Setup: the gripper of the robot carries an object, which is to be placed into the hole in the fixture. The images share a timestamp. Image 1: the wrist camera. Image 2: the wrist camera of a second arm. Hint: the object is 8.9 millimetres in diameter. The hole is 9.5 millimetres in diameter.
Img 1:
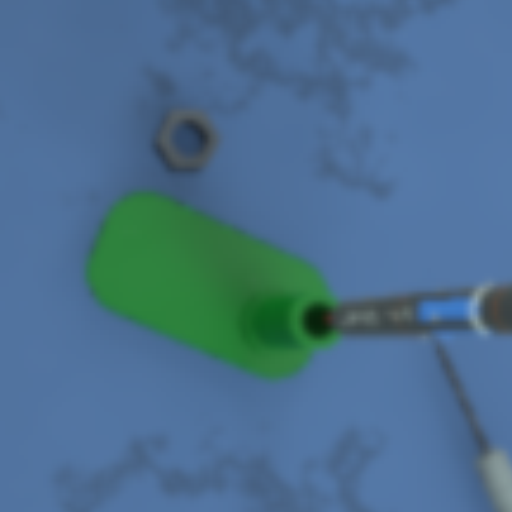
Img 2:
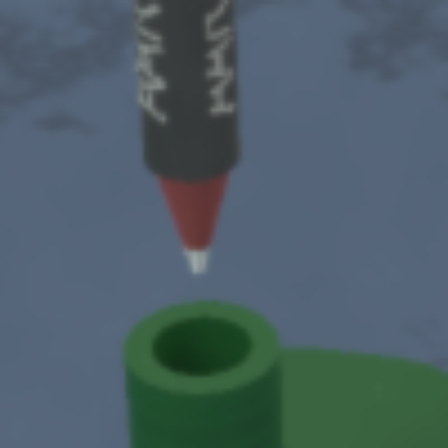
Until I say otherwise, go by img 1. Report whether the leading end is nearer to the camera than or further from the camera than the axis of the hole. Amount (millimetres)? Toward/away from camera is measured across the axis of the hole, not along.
0.0 mm
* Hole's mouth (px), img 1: [318, 320]
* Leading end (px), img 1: [330, 319]
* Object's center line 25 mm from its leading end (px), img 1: [368, 317]
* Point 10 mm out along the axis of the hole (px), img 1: [332, 319]
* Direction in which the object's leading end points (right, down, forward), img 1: [-0.29, -0.01, 0.96]
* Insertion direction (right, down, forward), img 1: [-0.29, -0.01, 0.96]
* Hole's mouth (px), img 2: [202, 346]
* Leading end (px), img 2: [198, 271]
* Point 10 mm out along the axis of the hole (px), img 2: [197, 259]
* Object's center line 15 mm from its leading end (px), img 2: [191, 135]
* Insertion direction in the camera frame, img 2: [-0.03, 0.83, 0.56]
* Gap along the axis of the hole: 8.6 mm
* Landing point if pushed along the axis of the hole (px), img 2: [202, 346]
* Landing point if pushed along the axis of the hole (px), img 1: [318, 320]
